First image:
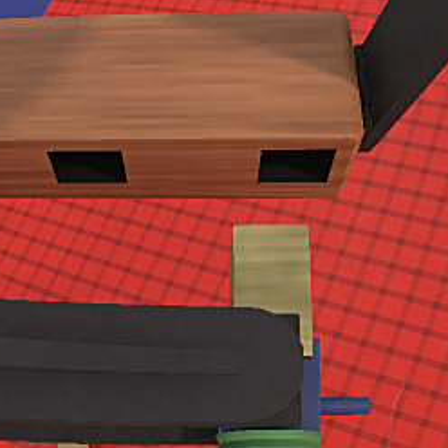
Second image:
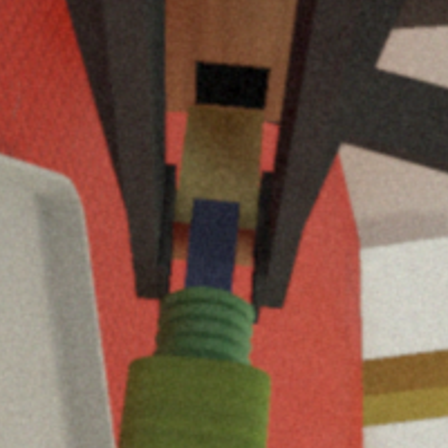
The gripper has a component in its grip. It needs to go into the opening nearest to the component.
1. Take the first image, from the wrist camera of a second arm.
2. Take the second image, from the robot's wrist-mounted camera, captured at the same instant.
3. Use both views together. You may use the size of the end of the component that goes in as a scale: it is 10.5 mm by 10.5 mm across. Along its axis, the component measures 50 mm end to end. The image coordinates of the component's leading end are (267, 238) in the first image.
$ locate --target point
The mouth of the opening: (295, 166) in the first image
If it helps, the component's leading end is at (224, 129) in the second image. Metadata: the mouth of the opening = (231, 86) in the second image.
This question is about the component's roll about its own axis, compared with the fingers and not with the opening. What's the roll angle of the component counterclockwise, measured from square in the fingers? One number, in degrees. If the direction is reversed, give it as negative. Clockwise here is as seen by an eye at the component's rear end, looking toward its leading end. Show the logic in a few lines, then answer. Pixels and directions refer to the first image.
Across its leading end, its midline runs from (233, 238) to (301, 237)
Square in the fingers, that would run from (233, 238) to (301, 237)
So it's rolled about 0°
=> 0
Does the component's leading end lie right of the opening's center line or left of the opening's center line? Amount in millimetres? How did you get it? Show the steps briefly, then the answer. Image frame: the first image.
Leading end at (267, 238), opening at (295, 166)
Gap along the axis ≈ 11.2 mm
Pushed straight in, it lands at (265, 167)
Its miss has a component of 30.3 px left
Scale that way ≈ 6.62 px/mm
Offset = 30.3 / 6.62 = 4.6 mm
=> Left, 4.6 mm
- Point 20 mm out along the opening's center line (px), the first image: (301, 295)
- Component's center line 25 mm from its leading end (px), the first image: (269, 410)
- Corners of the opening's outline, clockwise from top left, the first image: (261, 149), (336, 149), (326, 182), (256, 182)
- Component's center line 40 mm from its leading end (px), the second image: (197, 396)
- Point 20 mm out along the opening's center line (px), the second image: (220, 199)
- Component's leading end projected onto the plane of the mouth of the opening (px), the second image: (230, 67)
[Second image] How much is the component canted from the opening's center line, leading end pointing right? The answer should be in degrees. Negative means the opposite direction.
0
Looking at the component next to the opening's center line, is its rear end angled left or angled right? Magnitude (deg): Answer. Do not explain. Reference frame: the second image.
0 degrees
